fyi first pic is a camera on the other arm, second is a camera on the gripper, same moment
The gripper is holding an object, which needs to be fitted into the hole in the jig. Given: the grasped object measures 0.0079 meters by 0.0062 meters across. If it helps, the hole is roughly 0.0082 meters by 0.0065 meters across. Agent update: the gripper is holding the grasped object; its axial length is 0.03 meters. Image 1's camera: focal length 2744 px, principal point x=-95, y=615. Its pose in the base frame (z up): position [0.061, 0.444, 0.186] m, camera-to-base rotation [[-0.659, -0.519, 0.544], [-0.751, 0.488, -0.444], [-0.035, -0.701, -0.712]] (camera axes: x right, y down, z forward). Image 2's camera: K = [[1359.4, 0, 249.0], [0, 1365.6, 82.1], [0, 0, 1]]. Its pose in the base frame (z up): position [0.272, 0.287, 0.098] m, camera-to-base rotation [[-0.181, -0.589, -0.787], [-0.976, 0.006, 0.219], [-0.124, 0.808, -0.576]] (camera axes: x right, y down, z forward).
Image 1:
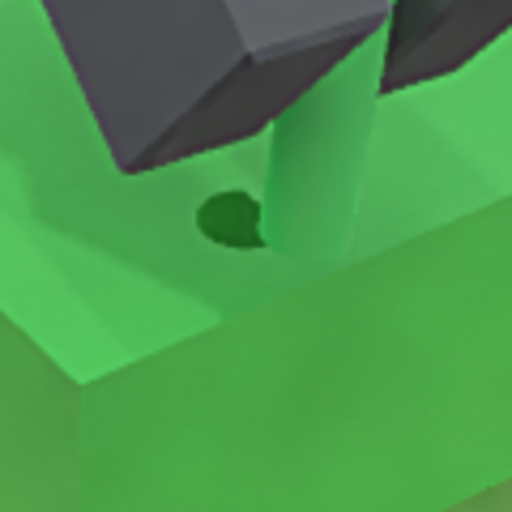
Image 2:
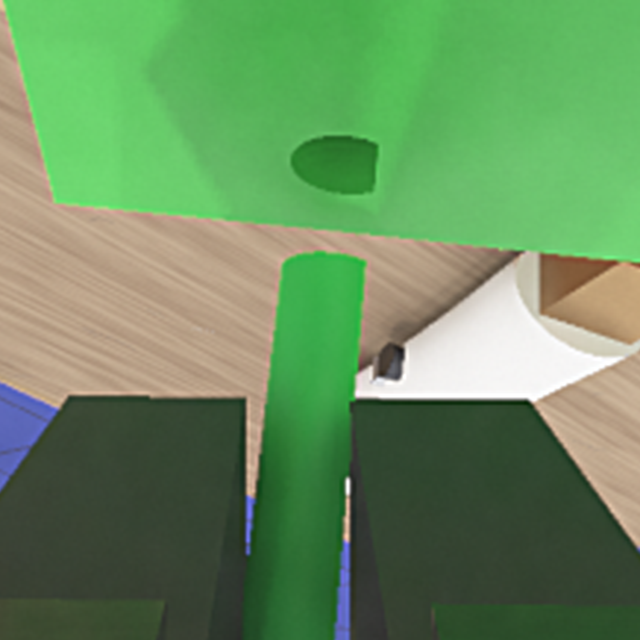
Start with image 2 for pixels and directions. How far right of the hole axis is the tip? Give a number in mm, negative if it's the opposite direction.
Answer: 0

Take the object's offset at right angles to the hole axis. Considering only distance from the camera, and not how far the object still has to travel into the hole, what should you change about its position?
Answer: Move it closer to the camera

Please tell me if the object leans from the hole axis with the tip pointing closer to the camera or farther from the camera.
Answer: Closer

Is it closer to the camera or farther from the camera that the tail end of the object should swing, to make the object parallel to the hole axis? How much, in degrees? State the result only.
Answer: 4° closer

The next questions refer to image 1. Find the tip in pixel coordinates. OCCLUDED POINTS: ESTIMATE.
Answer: x=307, y=230

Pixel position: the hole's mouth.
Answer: x=243, y=219

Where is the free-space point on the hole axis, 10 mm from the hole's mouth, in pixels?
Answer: x=250, y=121

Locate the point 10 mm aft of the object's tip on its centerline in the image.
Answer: x=322, y=133

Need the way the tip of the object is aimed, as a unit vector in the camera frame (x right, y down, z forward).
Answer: [-0.01, 0.65, 0.76]

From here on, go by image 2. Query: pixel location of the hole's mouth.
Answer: x=344, y=165

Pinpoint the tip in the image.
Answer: x=331, y=272

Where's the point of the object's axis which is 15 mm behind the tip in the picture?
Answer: x=312, y=463

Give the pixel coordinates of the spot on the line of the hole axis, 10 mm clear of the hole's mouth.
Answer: x=332, y=285

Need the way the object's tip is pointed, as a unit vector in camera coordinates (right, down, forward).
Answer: [0.12, -0.85, 0.51]

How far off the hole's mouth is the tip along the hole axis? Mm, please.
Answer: 4 mm

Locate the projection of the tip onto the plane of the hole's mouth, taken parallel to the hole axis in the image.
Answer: x=336, y=223

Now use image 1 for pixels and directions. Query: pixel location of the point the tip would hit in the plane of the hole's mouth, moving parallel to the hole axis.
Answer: x=303, y=273
